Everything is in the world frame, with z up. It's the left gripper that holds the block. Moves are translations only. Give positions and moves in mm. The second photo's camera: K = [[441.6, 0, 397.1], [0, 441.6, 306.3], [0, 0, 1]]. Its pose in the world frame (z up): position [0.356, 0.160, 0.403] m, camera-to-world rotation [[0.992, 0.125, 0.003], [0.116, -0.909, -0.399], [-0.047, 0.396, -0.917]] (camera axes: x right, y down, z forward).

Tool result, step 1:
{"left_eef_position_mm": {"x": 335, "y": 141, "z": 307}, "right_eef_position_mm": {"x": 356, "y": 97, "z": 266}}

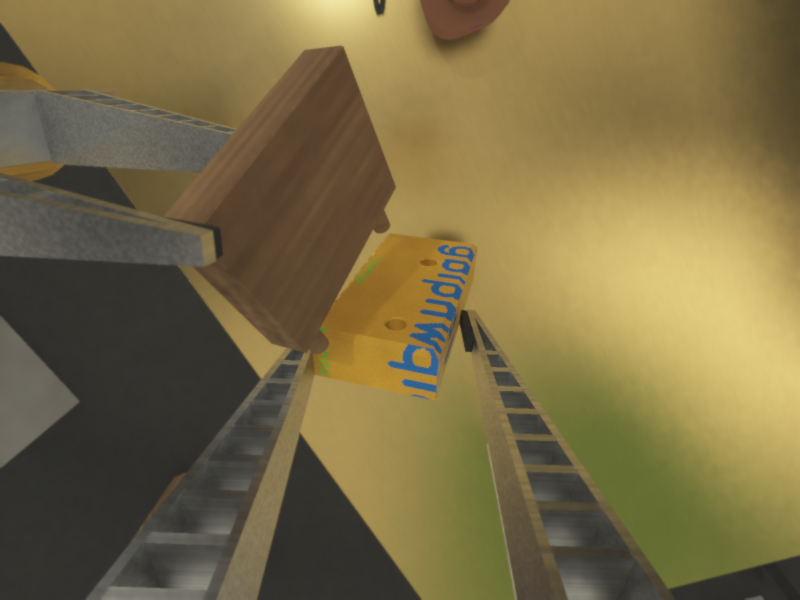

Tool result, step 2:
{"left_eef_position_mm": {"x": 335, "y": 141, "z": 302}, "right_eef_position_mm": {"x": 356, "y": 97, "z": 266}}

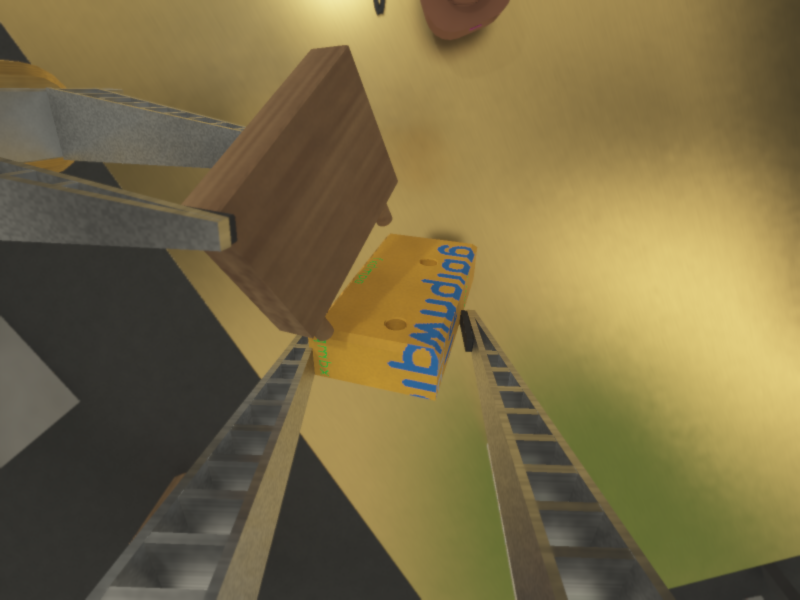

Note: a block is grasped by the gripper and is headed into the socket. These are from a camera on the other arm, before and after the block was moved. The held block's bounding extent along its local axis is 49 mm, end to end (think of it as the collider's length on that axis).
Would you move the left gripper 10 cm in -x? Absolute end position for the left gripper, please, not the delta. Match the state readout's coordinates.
{"x": 235, "y": 141, "z": 302}
